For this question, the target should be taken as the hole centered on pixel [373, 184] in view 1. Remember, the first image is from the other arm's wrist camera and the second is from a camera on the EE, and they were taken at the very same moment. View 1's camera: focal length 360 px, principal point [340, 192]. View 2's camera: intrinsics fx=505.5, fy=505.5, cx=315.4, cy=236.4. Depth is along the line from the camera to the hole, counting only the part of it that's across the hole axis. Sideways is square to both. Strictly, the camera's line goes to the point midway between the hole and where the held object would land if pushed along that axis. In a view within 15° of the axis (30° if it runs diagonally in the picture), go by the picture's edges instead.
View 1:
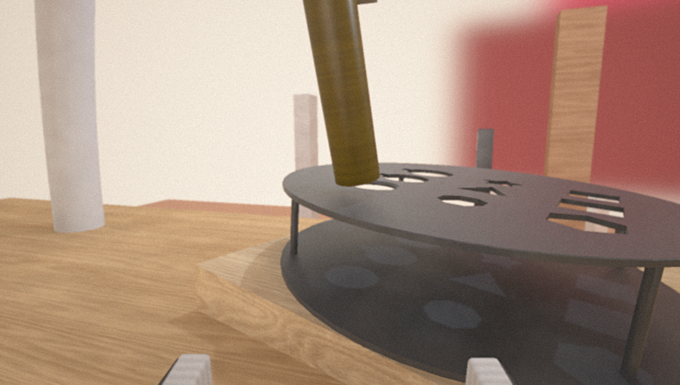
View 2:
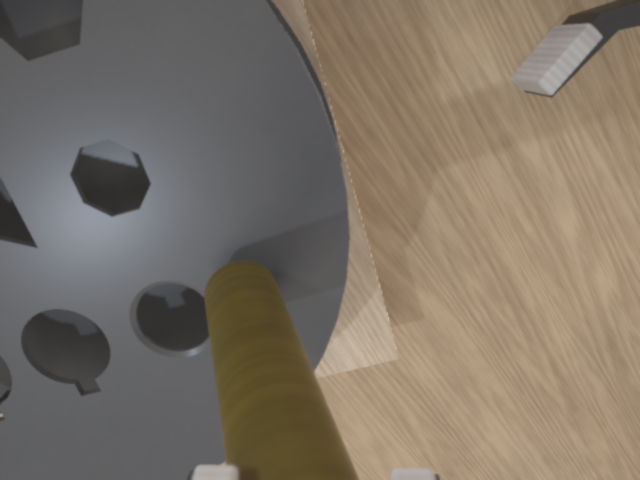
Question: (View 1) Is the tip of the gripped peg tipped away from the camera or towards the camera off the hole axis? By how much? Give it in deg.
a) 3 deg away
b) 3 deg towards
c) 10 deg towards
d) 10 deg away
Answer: d

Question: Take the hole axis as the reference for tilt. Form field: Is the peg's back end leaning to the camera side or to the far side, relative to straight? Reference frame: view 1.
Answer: The back end leans 10° to the camera side.

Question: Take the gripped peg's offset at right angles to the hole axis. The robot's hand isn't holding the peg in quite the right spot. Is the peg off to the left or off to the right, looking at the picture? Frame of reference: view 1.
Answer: It's off to the left.

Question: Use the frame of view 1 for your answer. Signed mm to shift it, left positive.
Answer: -9.3 mm

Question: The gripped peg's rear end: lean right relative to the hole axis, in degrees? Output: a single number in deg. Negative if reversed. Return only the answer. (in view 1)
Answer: -12

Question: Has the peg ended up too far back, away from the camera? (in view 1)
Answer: No

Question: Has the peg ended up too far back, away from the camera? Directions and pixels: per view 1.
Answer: No
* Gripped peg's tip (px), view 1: [357, 178]
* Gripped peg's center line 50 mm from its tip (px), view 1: [342, 80]
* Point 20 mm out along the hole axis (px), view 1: [376, 151]
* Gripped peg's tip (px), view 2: [241, 293]
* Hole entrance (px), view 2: [173, 320]
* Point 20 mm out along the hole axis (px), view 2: [157, 353]
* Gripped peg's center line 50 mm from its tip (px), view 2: [267, 390]
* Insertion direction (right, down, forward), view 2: [0.01, -0.37, 0.93]
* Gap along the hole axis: 7.7 mm
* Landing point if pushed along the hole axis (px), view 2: [244, 283]
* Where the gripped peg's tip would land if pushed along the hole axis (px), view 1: [356, 192]
